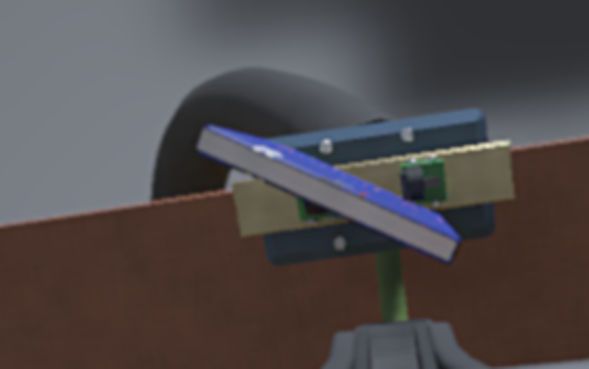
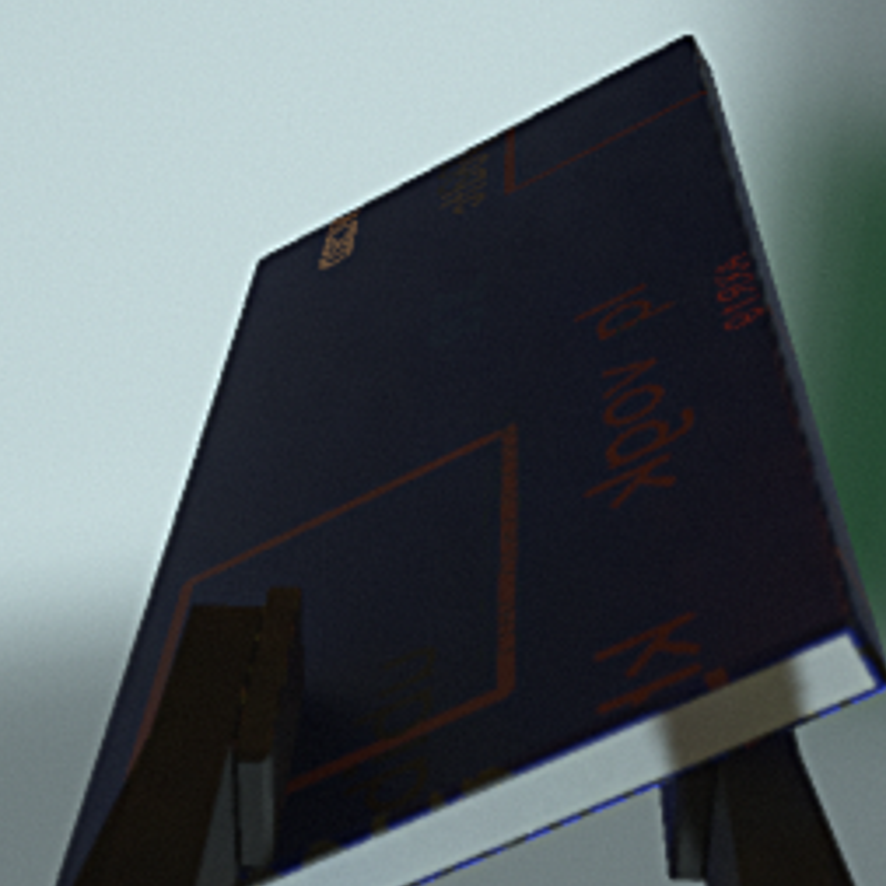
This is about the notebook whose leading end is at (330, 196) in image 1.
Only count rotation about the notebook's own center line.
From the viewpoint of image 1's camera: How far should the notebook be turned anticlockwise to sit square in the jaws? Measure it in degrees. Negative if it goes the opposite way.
31
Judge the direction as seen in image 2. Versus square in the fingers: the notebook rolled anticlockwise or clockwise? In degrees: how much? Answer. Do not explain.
Anticlockwise, 31°
